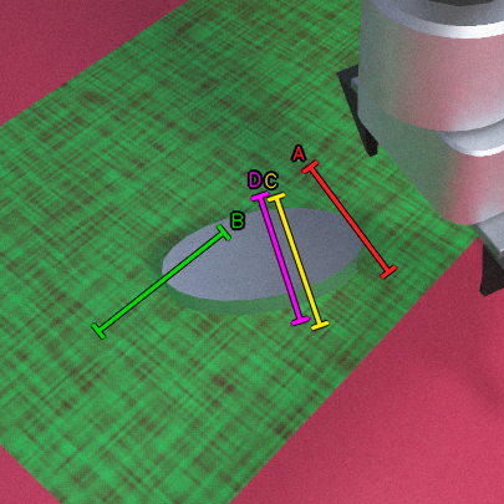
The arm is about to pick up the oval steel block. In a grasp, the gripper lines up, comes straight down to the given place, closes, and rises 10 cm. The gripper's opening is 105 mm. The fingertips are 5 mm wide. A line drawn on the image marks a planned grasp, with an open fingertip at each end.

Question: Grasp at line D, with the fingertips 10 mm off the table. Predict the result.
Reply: It's held firmly, and lifts cleanly.
